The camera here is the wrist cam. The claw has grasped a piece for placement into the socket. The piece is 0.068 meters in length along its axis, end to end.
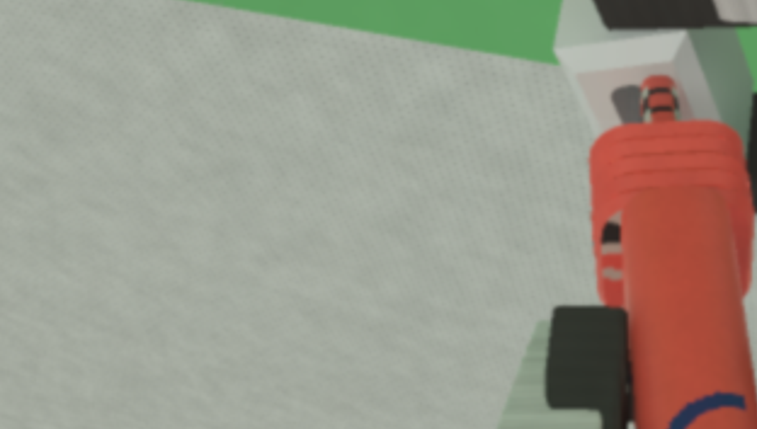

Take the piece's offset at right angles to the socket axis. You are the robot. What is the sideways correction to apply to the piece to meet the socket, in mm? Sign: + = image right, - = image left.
-1 mm
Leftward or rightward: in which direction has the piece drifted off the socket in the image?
Rightward
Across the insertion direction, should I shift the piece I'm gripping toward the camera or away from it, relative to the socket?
I should shift it away from the camera.
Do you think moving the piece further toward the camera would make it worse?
Yes
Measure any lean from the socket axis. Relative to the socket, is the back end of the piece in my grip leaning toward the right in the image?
Yes
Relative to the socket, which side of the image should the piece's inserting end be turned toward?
Right
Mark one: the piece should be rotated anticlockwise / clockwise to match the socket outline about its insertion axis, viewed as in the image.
anticlockwise
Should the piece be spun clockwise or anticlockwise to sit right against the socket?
anticlockwise
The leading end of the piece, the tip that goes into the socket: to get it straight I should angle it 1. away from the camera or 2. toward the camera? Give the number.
2
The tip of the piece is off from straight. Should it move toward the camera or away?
toward
